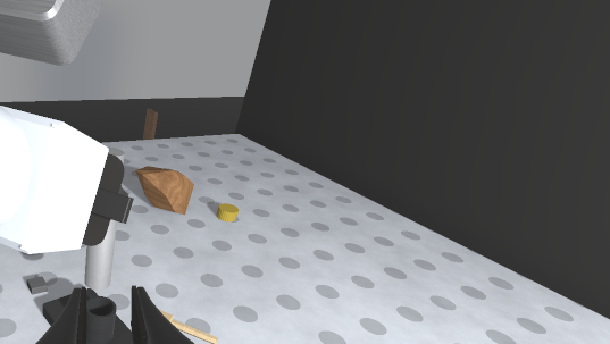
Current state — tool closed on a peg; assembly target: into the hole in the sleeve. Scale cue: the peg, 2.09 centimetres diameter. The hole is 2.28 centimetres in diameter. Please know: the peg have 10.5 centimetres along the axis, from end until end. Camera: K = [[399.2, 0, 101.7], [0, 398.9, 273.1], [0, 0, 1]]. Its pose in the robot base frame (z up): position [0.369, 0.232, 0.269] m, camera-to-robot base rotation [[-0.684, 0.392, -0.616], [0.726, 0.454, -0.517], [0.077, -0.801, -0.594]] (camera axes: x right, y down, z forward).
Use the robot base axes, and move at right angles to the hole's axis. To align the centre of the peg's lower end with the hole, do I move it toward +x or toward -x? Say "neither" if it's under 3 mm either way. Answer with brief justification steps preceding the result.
Move to the right ≈ 4.4 mm, along [-0.65, 0.76, 0.00]
Move further from the camera ≈ 2.3 mm, along [-0.76, -0.65, 0.00]
x: 4.4 × -0.65 + 2.3 × -0.76 = -4.6 mm
Answer: -x
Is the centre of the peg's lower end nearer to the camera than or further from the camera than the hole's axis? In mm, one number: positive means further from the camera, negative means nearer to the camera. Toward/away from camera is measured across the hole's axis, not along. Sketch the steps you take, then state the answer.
Leading end at [97, 282], hole at [100, 306]
Gap along the axis ≈ 27.2 mm
Pushed straight in, it lands at [95, 307]
Its miss has a component of 1.8 px nearer to the camera
Scale that way ≈ 0.78 px/mm
Offset = 1.8 / 0.78 = 2.3 mm
Answer: -2.3
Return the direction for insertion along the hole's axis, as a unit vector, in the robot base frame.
[0.00, 0.00, -1.00]
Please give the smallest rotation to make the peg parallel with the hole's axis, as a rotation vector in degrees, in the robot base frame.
[-2, 3, 0]
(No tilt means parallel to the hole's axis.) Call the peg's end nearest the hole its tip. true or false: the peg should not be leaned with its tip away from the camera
false
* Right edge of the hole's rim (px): [113, 307]
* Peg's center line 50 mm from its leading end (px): [102, 226]
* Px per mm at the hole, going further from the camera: 0.8
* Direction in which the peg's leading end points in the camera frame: [-0.08, 0.83, 0.55]
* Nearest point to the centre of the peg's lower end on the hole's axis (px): [102, 281]
